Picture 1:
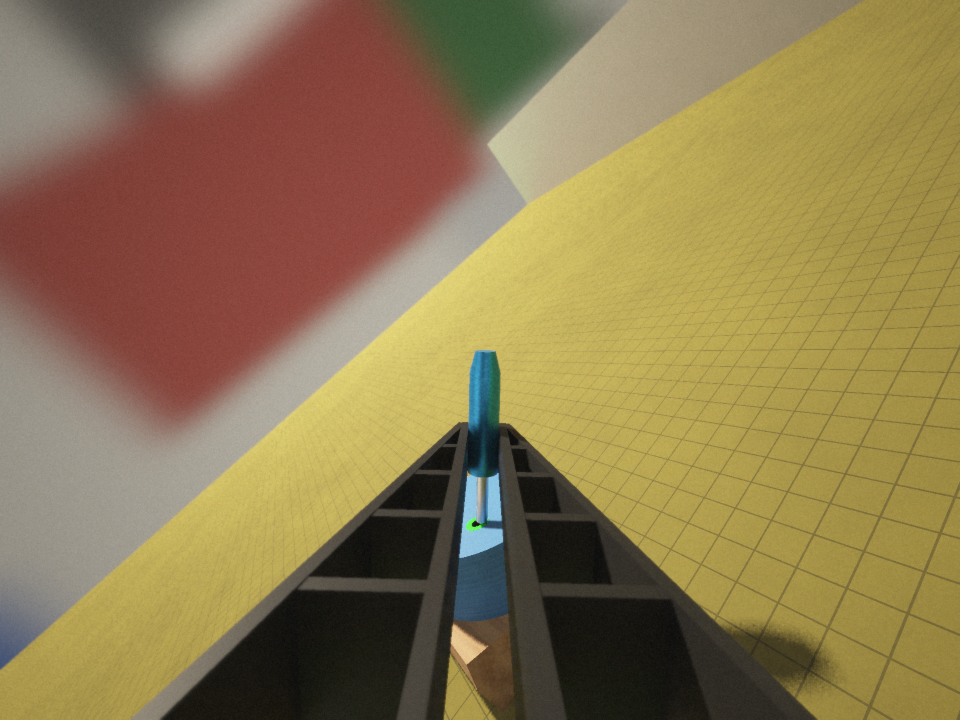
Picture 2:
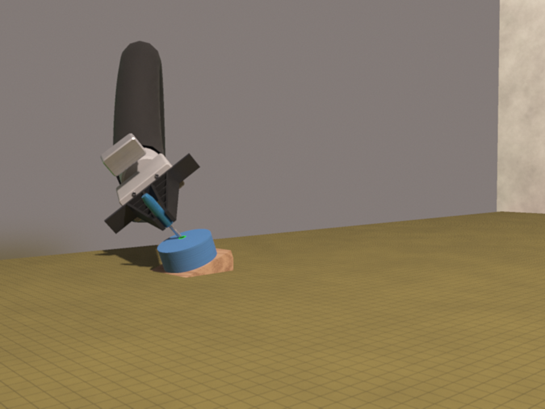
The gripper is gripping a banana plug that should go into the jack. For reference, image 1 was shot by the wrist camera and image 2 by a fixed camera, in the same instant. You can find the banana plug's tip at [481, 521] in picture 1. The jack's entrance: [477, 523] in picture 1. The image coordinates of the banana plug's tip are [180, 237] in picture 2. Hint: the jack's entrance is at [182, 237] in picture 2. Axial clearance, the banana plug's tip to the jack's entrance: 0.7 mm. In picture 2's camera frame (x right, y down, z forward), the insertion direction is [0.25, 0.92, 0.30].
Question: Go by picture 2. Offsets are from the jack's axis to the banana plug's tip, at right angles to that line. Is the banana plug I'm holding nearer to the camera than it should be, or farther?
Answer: It's farther than it should be.
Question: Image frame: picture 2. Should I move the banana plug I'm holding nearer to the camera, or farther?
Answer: I should move it nearer.
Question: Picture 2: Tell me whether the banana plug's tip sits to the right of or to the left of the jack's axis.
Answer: Left
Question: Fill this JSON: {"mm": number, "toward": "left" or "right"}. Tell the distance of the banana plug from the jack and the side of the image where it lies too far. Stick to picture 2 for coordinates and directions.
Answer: {"mm": 2.0, "toward": "left"}
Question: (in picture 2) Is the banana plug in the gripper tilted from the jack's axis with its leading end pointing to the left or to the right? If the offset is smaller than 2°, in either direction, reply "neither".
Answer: Right
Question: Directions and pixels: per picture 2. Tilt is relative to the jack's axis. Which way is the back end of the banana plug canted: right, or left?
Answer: It's canted left.
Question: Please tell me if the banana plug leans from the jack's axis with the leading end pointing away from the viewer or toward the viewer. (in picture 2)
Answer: Away
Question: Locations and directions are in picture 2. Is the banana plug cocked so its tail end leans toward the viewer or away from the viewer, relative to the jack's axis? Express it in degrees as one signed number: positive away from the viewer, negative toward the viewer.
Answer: -3.3
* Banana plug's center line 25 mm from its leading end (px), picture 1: [483, 451]
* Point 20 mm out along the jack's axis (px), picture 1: [456, 471]
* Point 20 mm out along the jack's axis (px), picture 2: [176, 219]
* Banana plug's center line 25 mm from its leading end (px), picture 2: [165, 219]
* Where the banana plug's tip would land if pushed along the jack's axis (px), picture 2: [180, 237]
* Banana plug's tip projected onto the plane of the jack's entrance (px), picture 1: [482, 523]
